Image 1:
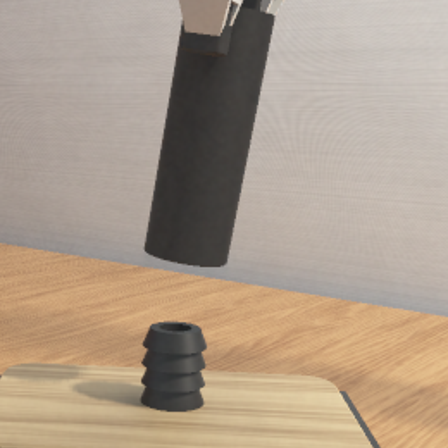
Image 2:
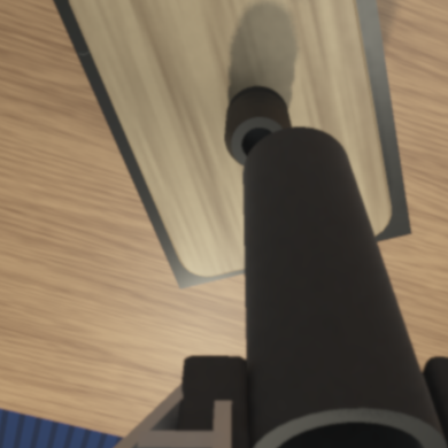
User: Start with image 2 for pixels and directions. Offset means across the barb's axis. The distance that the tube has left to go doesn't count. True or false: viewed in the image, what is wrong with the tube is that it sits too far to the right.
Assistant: True
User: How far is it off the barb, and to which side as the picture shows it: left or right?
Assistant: 6 mm to the right
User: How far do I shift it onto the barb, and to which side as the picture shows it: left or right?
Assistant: 6 mm to the left
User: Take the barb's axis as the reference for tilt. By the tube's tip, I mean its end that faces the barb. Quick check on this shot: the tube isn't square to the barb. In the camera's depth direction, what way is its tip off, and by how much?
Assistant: Toward the camera, 7°
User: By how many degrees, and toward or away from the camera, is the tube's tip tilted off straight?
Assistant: 7 degrees, toward the camera.
